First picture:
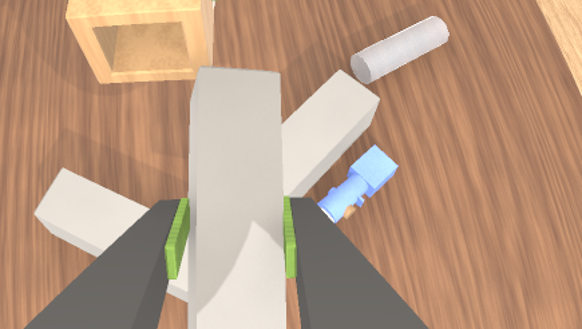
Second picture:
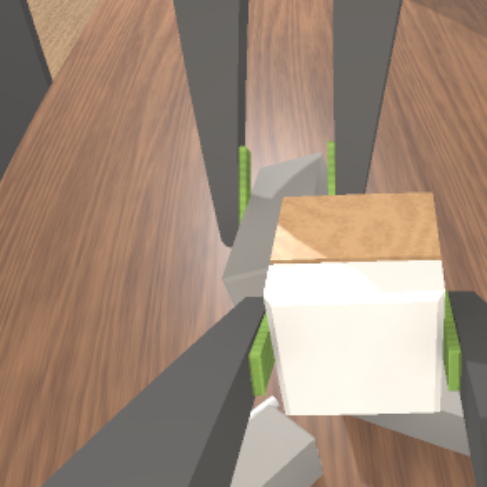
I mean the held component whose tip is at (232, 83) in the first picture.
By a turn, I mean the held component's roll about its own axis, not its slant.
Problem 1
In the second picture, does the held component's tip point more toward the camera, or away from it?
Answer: Toward
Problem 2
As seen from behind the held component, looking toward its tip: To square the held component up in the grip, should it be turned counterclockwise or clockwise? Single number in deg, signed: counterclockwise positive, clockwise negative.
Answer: 13
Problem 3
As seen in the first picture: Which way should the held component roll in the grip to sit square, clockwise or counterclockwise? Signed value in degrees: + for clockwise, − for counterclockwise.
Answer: -13
